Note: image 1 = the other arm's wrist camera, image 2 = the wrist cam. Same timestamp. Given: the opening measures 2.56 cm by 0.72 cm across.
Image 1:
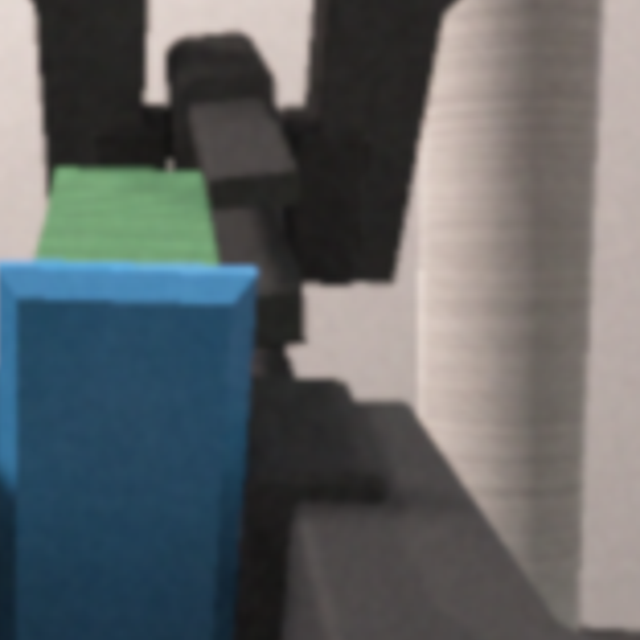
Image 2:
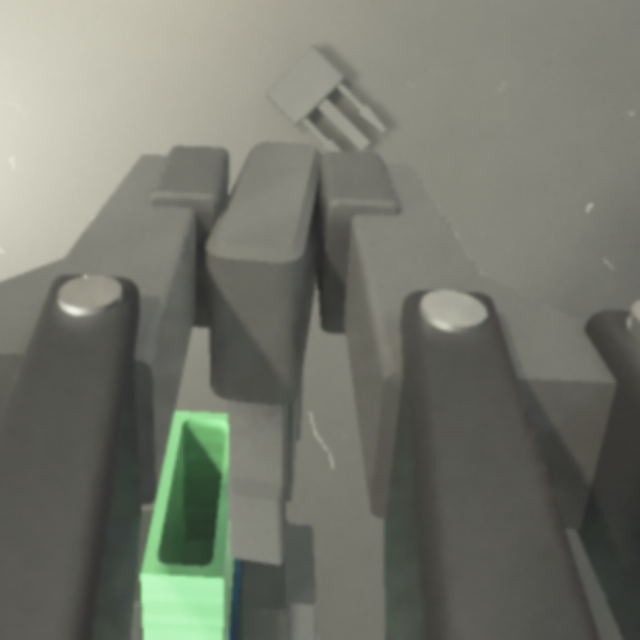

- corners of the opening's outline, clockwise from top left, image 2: (183, 418), (228, 420), (212, 567), (155, 563)
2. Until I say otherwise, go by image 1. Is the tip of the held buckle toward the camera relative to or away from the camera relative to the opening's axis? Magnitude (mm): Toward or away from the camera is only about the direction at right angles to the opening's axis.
1 mm toward
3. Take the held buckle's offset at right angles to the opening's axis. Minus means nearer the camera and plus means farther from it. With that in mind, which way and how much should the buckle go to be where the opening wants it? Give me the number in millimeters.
+1 mm
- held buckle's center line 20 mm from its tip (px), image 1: (239, 242)
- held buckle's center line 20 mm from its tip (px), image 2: (270, 367)
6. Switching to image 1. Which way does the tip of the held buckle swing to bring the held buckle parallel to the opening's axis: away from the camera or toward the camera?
toward
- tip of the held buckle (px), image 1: (262, 320)
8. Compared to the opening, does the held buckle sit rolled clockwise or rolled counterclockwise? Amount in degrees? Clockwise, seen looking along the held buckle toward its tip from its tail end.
7 degrees clockwise
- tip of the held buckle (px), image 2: (269, 486)
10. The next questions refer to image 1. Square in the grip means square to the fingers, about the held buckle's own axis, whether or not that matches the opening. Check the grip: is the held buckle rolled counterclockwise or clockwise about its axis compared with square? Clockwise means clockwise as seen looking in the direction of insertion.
clockwise
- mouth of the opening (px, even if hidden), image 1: (122, 361)
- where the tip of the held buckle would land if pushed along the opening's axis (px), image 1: (265, 332)
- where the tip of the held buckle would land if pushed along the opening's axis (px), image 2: (268, 502)
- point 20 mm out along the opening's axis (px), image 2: (195, 367)
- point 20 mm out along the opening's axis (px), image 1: (125, 282)
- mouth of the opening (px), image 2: (196, 483)
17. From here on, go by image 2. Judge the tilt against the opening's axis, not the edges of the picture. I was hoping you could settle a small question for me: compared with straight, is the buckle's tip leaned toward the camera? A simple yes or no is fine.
No
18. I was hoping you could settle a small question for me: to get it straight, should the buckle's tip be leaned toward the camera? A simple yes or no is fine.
Yes
